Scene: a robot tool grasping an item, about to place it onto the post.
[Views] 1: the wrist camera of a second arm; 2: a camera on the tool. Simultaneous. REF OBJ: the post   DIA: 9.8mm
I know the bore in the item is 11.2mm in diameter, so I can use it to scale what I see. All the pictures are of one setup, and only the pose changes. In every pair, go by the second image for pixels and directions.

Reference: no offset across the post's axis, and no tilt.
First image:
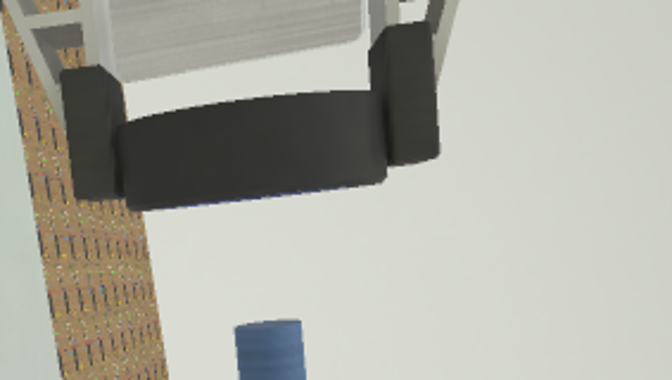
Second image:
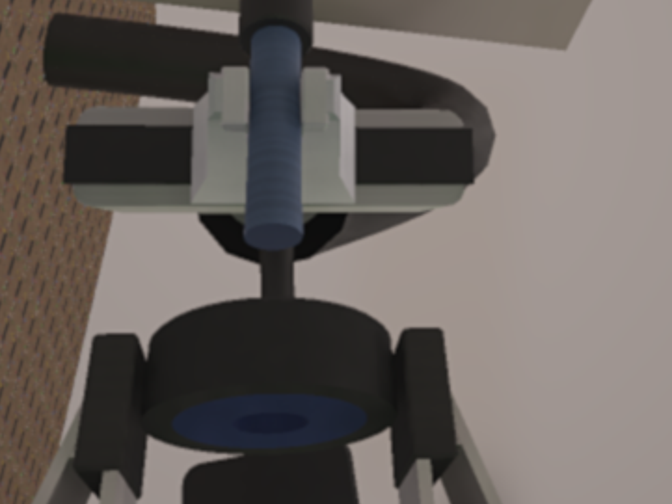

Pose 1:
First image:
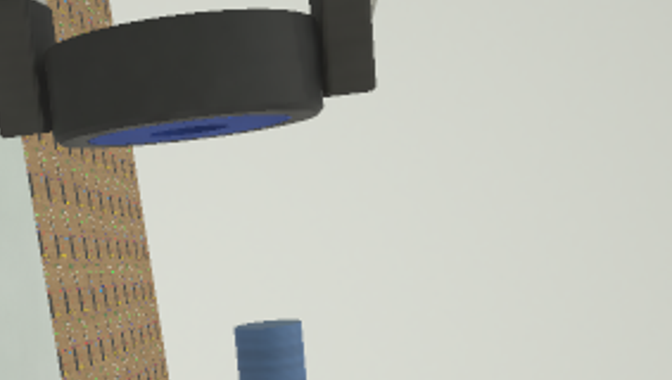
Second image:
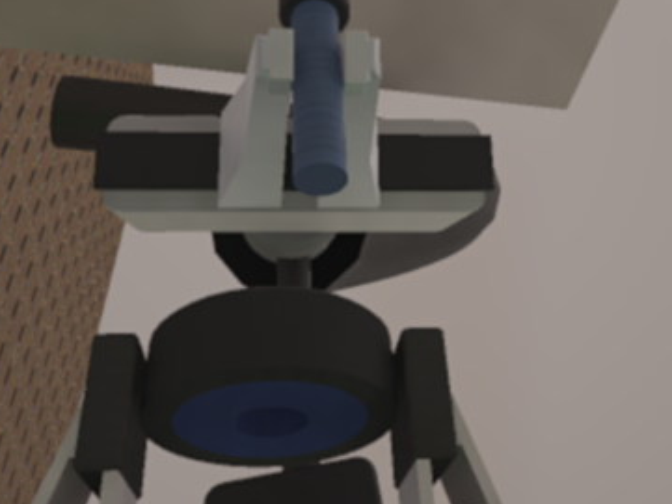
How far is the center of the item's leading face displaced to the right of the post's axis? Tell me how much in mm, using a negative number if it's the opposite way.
-8.4
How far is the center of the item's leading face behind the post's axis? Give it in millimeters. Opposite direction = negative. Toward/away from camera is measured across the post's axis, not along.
4.5
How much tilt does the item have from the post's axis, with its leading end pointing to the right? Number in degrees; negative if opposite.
0
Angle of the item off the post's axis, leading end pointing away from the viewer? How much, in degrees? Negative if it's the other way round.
0
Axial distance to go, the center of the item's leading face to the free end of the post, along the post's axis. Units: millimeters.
28.4 mm

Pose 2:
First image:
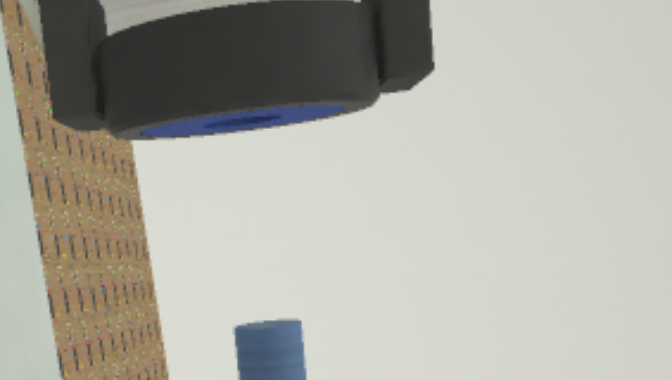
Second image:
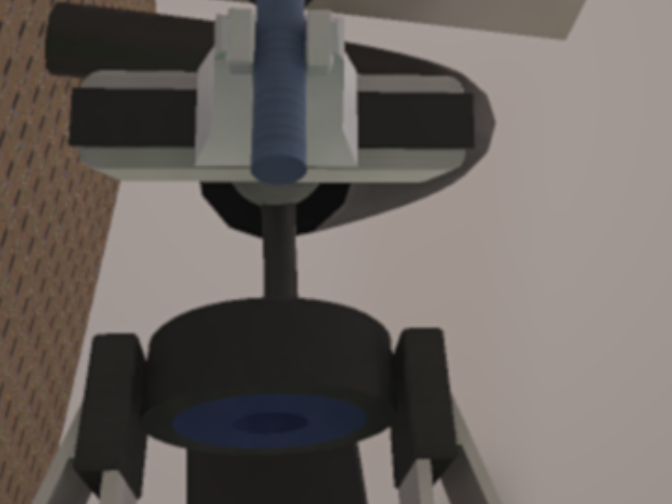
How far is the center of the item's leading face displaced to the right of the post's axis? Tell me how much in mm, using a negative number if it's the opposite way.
-0.8
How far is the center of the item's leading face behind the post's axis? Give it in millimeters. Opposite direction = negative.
4.5
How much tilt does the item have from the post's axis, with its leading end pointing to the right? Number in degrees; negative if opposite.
0
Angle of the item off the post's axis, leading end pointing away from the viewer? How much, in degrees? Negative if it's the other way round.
0
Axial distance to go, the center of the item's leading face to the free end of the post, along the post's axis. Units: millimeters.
28.7 mm
